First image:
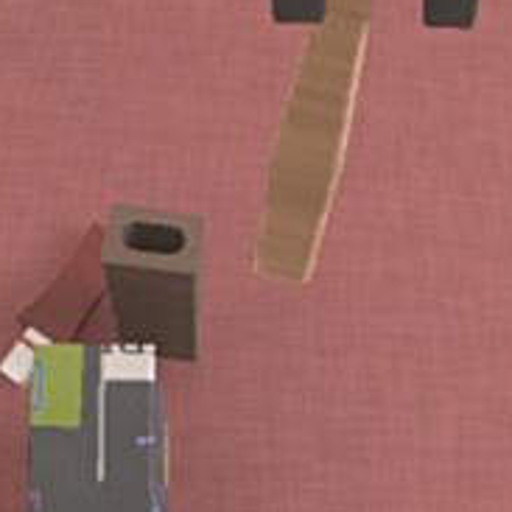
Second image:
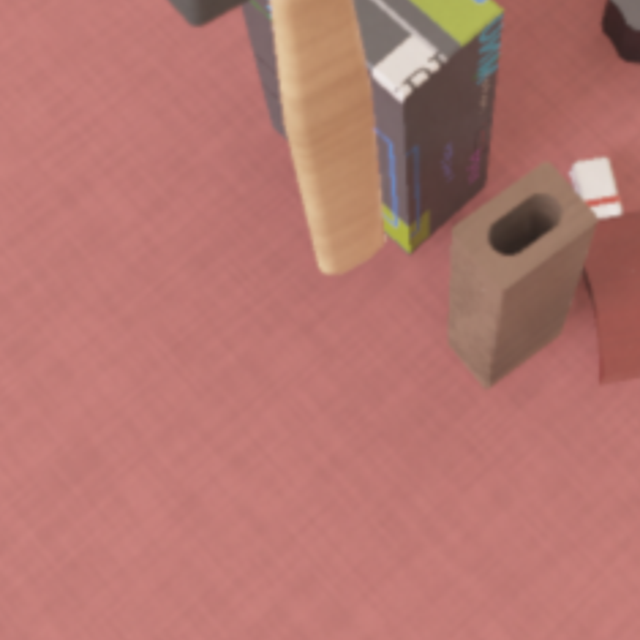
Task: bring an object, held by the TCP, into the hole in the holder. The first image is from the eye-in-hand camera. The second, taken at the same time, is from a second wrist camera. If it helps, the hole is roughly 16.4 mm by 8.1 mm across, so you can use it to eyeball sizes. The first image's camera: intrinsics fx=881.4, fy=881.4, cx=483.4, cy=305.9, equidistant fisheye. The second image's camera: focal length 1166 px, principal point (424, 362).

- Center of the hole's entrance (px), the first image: (153, 238)
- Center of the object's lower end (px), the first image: (280, 277)
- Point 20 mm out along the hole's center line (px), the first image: (150, 198)
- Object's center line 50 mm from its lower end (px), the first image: (305, 165)
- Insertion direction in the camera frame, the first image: [-0.29, 0.38, 0.88]
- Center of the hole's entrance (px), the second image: (525, 224)
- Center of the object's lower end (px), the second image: (353, 259)
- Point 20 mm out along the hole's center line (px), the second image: (534, 176)
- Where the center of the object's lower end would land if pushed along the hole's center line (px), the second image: (356, 279)
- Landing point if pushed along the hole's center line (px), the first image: (277, 294)
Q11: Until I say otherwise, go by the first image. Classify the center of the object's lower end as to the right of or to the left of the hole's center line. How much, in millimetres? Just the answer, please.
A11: Right, 31.2 mm
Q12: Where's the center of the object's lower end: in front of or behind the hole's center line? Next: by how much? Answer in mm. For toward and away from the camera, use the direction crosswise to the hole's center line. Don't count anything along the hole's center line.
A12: In front, 13.7 mm
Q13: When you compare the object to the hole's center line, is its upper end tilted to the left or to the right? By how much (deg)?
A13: 0°
